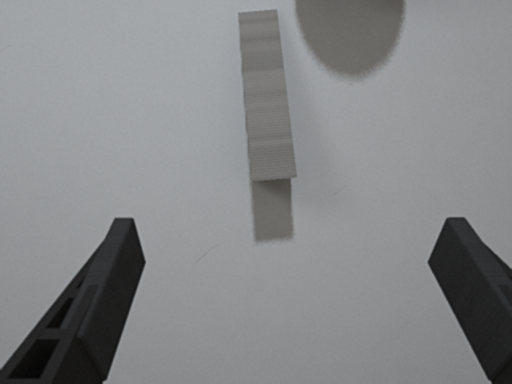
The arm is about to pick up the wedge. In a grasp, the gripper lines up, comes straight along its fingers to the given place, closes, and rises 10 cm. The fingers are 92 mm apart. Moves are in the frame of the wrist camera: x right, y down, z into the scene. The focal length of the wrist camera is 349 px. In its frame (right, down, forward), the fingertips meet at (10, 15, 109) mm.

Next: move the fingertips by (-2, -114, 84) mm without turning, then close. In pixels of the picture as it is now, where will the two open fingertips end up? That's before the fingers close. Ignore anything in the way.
(186, 14) and (352, 14)

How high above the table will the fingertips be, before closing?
42 mm

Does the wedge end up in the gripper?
No

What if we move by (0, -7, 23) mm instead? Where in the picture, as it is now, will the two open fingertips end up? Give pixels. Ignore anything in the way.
(160, 213) and (404, 213)

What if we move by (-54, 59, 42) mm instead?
(48, 364) and (260, 363)

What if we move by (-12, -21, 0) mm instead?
(103, 174) and (398, 174)

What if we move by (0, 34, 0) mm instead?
(140, 349) and (435, 349)
